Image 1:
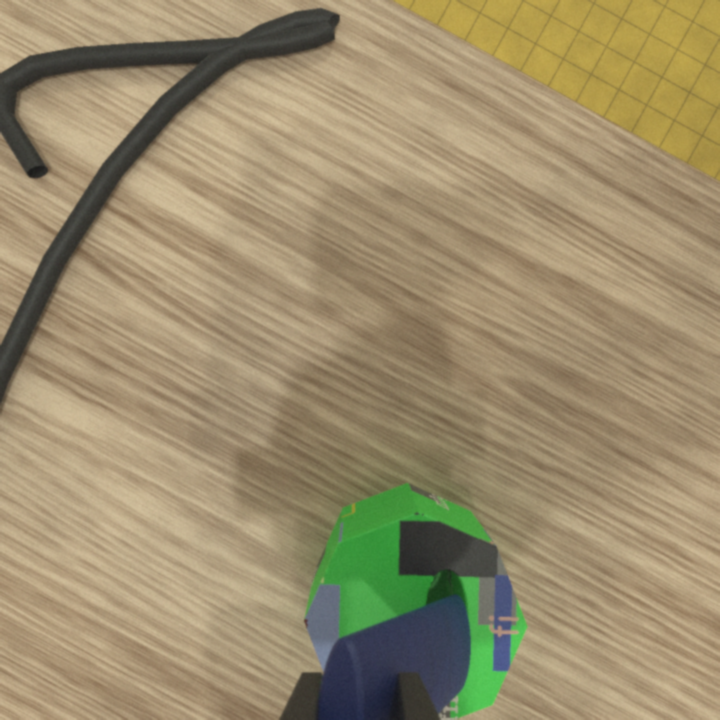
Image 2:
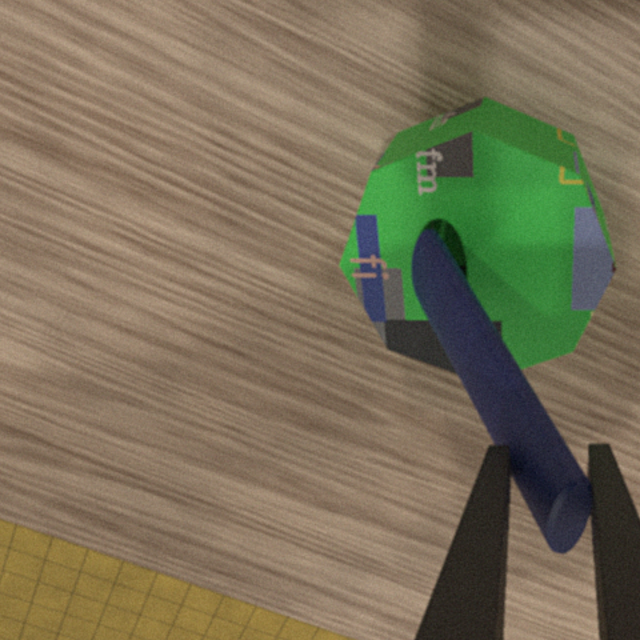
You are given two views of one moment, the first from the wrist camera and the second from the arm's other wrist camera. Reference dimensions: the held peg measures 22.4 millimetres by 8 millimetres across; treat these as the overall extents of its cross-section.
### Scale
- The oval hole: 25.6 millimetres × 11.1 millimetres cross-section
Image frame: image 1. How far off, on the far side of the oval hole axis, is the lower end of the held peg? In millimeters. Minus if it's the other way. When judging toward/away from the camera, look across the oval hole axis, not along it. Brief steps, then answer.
Image 1: tip at (456,642), oval hole at (445,618)
Image 2: tip at (428,268), oval hole at (441,274)
Let g be the gap along the axis, d the offset away from image 1's camera, and s the offset to the right in image 1
s ≈ 0.6 mm
In image 1 it looks 5.7 mm out along the axis: 0.49 g + 0.87 d = 5.7
In image 2 it looks -0.4 mm out along the axis: 0.45 g - 0.71 d + 0.54 s = -0.4
Solving: g = 4.6 mm, d = 3.9 mm
So: 3.9
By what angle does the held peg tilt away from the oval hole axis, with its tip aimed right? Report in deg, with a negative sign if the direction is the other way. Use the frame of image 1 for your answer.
19
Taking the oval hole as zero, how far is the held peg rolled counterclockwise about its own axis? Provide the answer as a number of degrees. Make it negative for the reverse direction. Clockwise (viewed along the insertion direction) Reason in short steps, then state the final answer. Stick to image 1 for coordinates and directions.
Across its tip, its midline runs from (455,687) to (456,598)
Matched to the oval hole, that would run from (454,687) to (457,599)
So it's rolled about 2° counterclockwise
So: 2
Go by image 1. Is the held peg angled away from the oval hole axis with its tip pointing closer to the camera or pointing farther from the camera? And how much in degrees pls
27 deg farther
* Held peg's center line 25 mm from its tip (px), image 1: (423,664)
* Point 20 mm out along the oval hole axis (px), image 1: (461,665)
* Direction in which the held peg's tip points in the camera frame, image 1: [0.45, 0.30, 0.84]
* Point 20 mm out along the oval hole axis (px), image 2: (428,320)
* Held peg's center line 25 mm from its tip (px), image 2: (476,352)
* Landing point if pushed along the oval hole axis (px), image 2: (431,259)
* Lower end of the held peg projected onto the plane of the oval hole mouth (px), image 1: (452,632)
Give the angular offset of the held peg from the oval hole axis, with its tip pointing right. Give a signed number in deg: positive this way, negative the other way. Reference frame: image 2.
-31
